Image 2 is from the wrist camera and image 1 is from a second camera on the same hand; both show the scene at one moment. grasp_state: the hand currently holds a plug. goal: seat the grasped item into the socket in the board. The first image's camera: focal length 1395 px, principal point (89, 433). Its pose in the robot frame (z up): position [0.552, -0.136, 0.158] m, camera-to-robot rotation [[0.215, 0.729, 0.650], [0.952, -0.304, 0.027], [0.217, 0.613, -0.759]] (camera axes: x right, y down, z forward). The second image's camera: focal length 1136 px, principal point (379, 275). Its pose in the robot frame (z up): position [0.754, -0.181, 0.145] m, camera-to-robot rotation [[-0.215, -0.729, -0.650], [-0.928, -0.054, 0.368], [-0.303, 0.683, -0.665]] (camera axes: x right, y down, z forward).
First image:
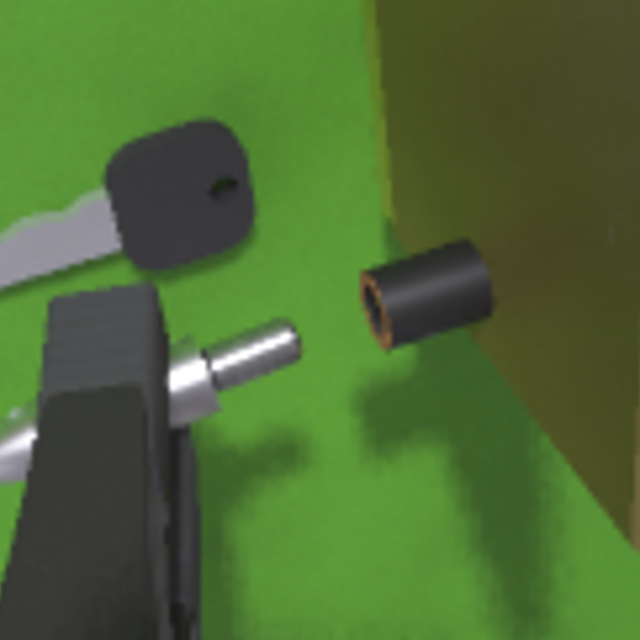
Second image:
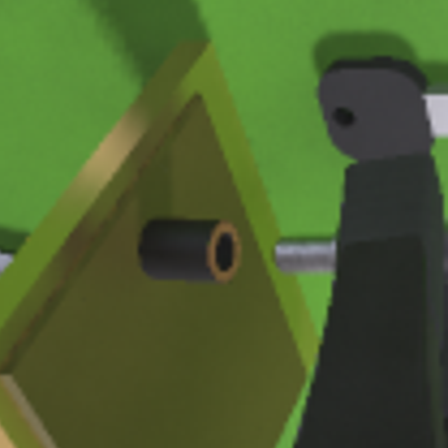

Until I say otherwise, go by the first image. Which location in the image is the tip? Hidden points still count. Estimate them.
(296, 336)
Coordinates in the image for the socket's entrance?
(374, 311)
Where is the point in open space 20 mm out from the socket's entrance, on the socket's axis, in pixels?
(205, 365)
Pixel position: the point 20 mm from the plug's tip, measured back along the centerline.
(131, 403)
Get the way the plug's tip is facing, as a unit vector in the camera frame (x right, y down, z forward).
[0.93, -0.37, -0.03]
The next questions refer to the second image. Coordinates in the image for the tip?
(280, 254)
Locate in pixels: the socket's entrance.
(224, 251)
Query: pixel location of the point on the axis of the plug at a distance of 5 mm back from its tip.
(310, 254)
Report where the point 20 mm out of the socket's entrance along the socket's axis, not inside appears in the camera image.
(348, 258)
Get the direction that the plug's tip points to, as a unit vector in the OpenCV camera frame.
[-0.90, 0.01, 0.43]
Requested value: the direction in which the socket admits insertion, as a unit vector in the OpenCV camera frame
[-0.93, -0.05, 0.37]
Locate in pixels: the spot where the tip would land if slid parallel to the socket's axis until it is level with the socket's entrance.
(224, 251)
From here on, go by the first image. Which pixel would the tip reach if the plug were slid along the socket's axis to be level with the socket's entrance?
(374, 311)
